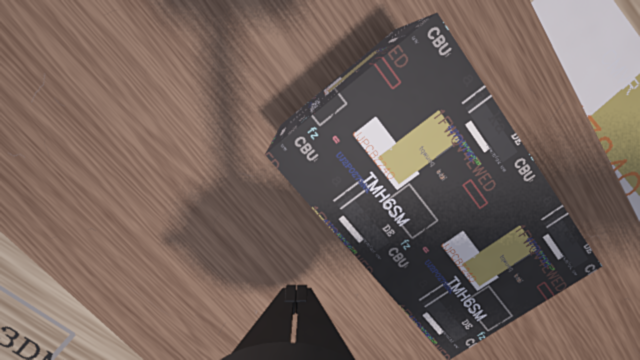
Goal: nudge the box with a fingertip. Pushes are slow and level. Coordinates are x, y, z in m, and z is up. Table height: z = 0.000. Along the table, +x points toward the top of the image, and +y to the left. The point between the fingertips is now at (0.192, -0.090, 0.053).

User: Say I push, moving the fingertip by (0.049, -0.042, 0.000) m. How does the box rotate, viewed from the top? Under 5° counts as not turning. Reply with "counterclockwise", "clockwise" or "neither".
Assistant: clockwise

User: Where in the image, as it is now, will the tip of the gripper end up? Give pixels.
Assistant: (380, 203)

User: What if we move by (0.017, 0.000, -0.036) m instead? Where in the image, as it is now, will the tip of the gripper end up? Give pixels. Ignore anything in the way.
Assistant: (299, 231)

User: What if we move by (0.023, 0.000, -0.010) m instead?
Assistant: (297, 243)

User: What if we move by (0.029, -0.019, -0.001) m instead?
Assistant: (334, 240)
